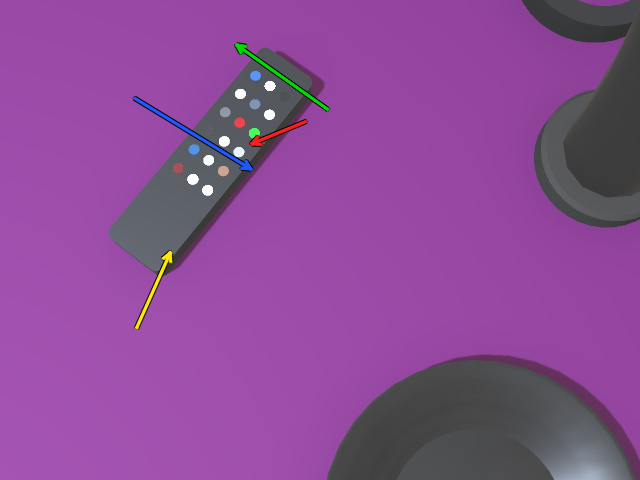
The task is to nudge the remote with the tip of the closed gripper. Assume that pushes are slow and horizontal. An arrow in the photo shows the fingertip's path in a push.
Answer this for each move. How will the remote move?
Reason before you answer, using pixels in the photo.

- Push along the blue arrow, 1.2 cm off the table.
Center of mass: (214, 159)
Path: (134, 98) to (250, 168)
Looking along the push, its line passes 0.7 cm left of the center of mass.
Pushing on the left turns it clockwise.
Answer: It slides, and turns clockwise by about 25° (seen from above).
